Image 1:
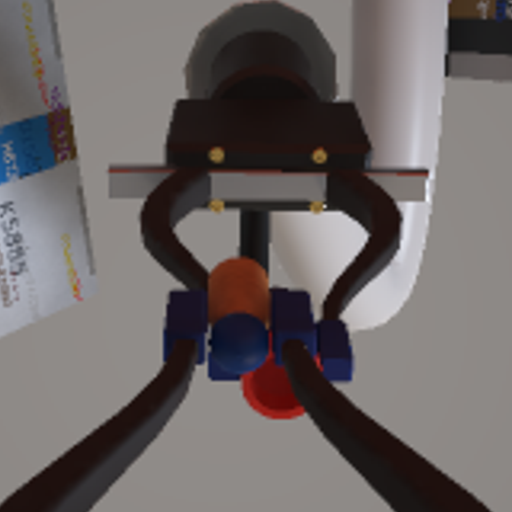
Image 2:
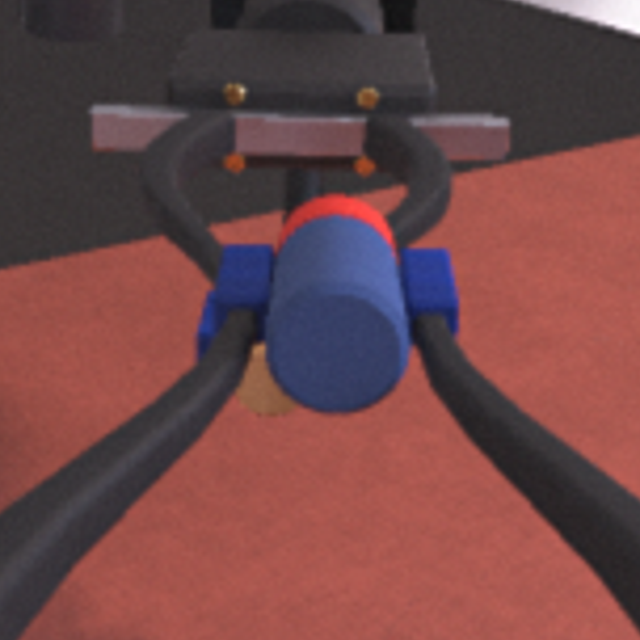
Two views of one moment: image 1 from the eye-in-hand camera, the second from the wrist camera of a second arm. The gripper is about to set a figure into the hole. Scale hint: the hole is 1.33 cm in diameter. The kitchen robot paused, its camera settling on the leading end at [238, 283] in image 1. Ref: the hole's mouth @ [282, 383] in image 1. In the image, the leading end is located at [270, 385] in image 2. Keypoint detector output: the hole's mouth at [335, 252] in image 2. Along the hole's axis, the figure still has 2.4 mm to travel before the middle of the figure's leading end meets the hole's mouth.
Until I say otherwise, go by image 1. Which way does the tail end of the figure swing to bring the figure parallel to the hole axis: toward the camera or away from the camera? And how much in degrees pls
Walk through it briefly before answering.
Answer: Leading end at [238, 283]
20 mm back along its center line: [239, 332]
If it were straight, that would be at [238, 321]
The difference has a component of 11.2 px away from the camera
At about 5.15 px/mm, that's 11.2 / 5.15 = 2.2 mm
Its tail end leans asin(2.2 / 20) = 6° that way, so its leading end points toward the camera
=> toward, 6 deg
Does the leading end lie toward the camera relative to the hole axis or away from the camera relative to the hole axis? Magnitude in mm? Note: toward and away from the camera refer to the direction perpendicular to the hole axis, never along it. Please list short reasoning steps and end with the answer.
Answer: Leading end at [238, 283], hole at [282, 383]
Gap along the axis ≈ 2.4 mm
Pushed straight in, it lands at [238, 279]
Its miss has a component of 105.9 px toward the camera
Scale that way ≈ 4.44 px/mm
Offset = 105.9 / 4.44 = 23.9 mm
=> toward, 23.9 mm
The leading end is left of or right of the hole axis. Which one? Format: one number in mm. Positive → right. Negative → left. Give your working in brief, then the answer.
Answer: Leading end at [238, 283], hole at [282, 383]
Gap along the axis ≈ 2.4 mm
Pushed straight in, it lands at [238, 279]
Its miss has a component of 38.2 px left
Scale that way ≈ 4.83 px/mm
Offset = 38.2 / 4.83 = 7.9 mm
=> -7.9
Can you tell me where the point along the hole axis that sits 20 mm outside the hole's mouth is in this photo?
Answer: [287, 430]
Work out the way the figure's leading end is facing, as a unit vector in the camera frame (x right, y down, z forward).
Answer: [0.01, -0.47, 0.88]
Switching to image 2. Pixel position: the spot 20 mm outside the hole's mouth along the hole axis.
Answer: [334, 213]
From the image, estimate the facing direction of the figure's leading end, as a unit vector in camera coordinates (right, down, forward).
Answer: [0.00, 0.42, -0.91]
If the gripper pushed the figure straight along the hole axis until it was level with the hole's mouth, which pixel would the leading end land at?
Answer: [269, 391]
